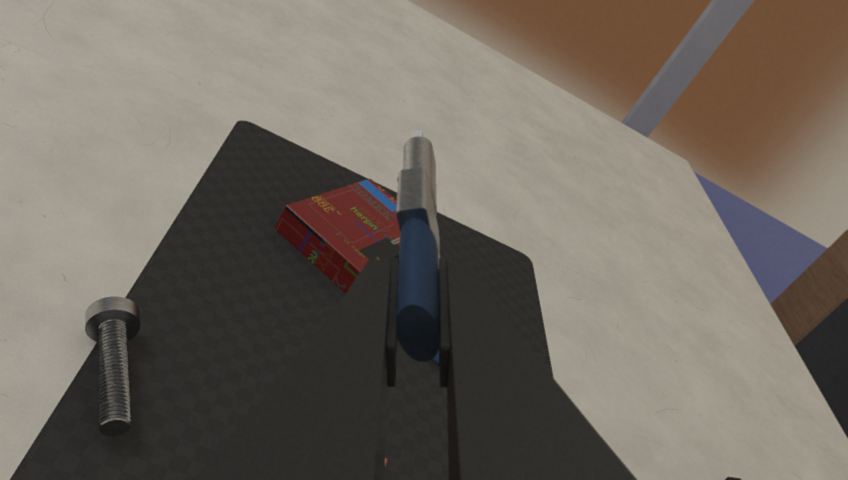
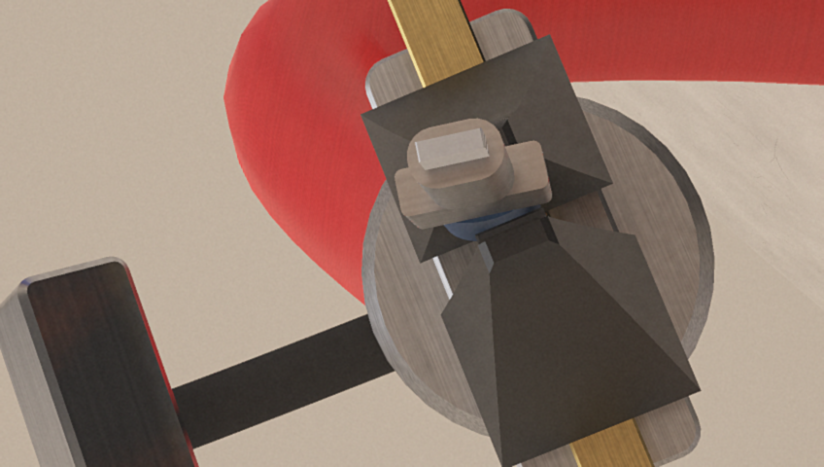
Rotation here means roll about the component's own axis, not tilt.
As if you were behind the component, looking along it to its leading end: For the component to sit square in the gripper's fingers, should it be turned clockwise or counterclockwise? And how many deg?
Clockwise, 10.6°

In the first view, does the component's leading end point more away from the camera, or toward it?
Away
